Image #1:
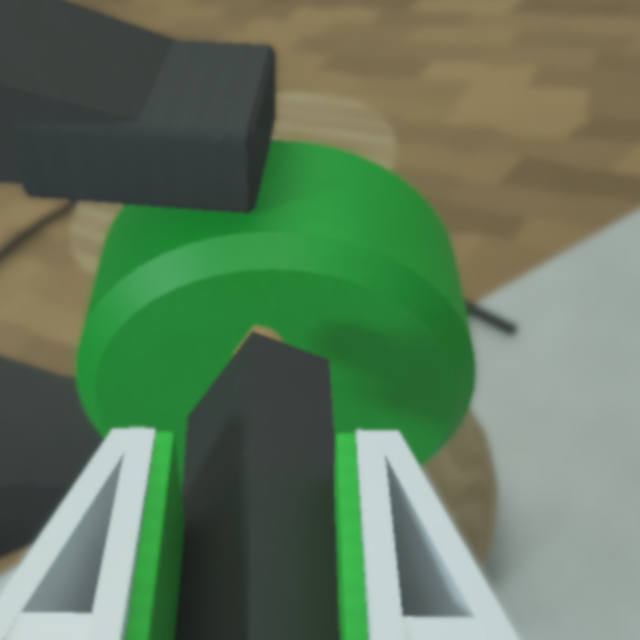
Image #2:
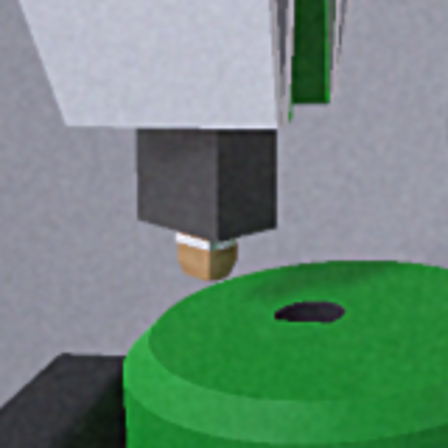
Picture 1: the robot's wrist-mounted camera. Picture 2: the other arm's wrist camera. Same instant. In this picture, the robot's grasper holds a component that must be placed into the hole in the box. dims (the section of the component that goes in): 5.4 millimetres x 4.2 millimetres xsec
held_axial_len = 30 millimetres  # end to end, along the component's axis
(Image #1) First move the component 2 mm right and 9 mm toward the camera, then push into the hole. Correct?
No. That move goes the wrong way. Turn the component 29 degrees counterclockwise, as seen from its tail end. Move the component 2 mm right and 9 mm away from the camera. Then push it straight in.
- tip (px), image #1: x=256, y=343
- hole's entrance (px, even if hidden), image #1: x=277, y=383
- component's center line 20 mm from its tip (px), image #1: x=254, y=566
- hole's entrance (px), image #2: x=309, y=313
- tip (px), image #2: x=207, y=275
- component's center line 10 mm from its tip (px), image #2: x=206, y=167
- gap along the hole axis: 4 mm
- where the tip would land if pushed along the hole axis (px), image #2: x=209, y=316
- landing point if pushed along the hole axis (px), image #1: x=258, y=310
